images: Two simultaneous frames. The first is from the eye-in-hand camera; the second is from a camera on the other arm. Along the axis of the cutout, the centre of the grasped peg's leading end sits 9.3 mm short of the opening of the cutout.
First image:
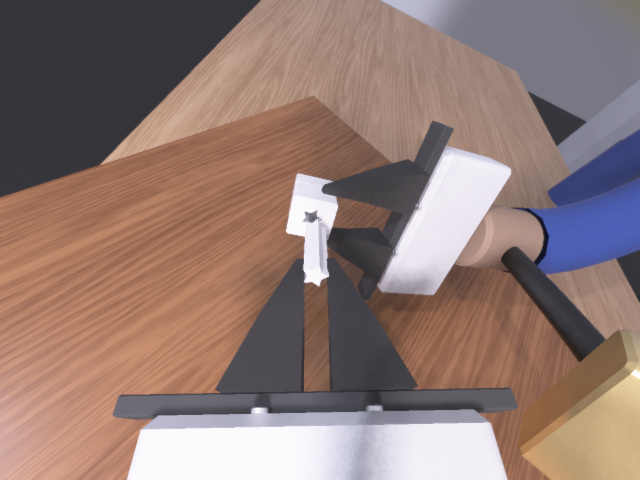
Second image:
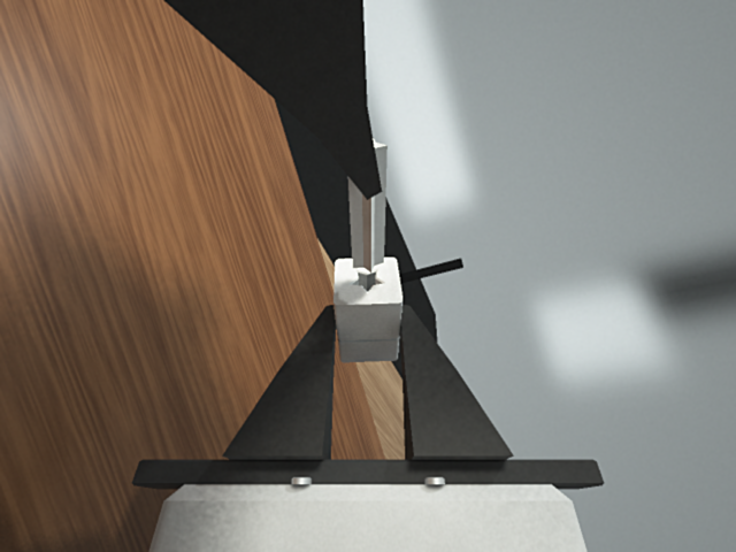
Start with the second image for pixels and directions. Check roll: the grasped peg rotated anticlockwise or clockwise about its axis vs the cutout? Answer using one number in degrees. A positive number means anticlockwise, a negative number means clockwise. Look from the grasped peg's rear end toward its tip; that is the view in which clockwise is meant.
13

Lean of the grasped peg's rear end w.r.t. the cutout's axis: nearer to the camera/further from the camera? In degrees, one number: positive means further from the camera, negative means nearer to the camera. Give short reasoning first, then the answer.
Tip at (367, 262)
20 mm back along its center line: (366, 210)
If it were straight, that would be at (366, 210)
The difference has a component of 0.0 px further from the camera
At about 1.78 px/mm, that's 0.0 / 1.78 = 0.0 mm
Its rear end leans asin(0.0 / 20) = 0° that way
Final answer: 0

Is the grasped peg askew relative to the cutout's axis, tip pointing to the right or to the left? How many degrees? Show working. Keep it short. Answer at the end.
Tip at (367, 262)
20 mm back along its center line: (366, 210)
If it were straight, that would be at (366, 210)
The difference has a component of 0.0 px to the right
At about 3.38 px/mm, that's 0.0 / 3.38 = 0.0 mm
Its rear end leans asin(0.0 / 20) = 0° that way
Final answer: 0°

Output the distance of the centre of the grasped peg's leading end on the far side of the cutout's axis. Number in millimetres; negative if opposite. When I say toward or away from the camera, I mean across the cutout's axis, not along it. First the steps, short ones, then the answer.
The second image: tip at (367, 262), cutout at (367, 279)
The first image: tip at (314, 228), cutout at (311, 219)
Let g be the gap along the axis, d the offset away from the second image's camera, and s the offset to the right in the second image
s ≈ 0.1 mm
In the second image it looks 5.7 mm out along the axis: 0.73 g + 0.68 d = 5.7
In the first image it looks 1.6 mm across the axis (right is positive): -0.97 d + 0.24 s = 1.6
Solving: g = 9.3 mm, d = -1.6 mm
Final answer: -1.6
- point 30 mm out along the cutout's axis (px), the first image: (311, 249)
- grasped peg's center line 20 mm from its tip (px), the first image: (314, 249)
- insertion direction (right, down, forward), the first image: [-0.02, -0.53, 0.85]
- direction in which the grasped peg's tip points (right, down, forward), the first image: [-0.02, -0.53, 0.85]
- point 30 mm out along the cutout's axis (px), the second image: (366, 205)
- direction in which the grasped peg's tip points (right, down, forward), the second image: [0.01, 0.74, 0.67]
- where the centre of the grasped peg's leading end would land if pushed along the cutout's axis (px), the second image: (367, 282)
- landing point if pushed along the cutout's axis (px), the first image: (314, 219)

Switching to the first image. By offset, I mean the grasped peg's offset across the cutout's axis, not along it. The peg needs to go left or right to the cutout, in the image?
Left

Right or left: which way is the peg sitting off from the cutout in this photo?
right
